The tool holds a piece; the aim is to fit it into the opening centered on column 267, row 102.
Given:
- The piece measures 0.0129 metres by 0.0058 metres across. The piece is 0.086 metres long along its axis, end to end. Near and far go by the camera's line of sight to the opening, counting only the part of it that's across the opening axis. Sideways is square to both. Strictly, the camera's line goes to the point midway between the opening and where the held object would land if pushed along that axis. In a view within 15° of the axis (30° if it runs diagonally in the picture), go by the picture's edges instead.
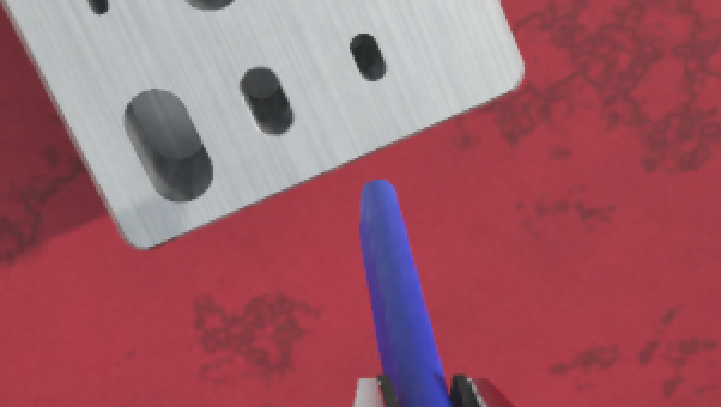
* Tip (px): (377, 214)
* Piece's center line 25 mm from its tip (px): (390, 274)
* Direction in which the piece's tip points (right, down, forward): [0.11, -0.28, 0.95]
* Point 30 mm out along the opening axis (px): (284, 151)
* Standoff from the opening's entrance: 35.9 mm
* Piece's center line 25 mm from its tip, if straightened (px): (407, 275)
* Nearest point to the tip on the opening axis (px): (288, 162)
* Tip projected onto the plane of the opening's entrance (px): (343, 147)

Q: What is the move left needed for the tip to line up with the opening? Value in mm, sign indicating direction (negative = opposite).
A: +10.3

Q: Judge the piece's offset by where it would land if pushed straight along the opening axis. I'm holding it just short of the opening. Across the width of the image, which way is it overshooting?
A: To the right.

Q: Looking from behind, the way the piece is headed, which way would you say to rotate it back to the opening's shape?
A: Counterclockwise.

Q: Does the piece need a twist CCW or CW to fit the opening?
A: It needs a 25° twist CCW.

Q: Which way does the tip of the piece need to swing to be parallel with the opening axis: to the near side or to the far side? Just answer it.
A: Near side

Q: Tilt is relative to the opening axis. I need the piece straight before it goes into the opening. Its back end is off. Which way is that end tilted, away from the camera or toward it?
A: Toward the camera.

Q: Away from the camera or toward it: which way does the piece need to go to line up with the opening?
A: toward

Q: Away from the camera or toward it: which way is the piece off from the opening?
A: away
